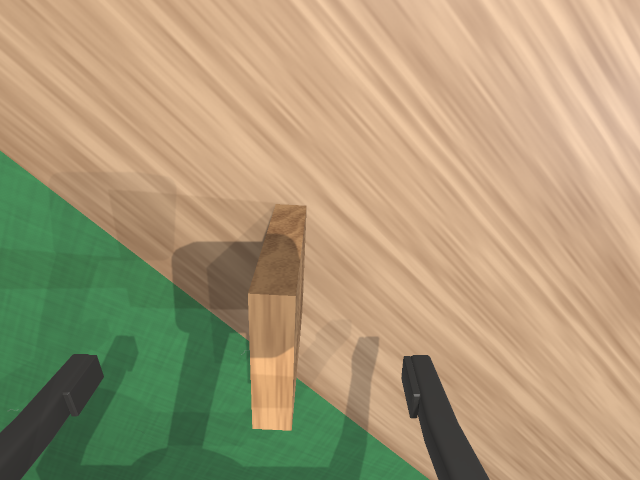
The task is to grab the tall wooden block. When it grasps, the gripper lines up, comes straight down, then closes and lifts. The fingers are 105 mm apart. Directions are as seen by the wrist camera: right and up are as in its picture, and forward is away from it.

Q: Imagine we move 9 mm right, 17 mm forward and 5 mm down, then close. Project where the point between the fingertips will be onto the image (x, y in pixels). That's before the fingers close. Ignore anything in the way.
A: (281, 365)

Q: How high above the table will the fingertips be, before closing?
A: 41 mm

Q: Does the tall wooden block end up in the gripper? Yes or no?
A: Yes
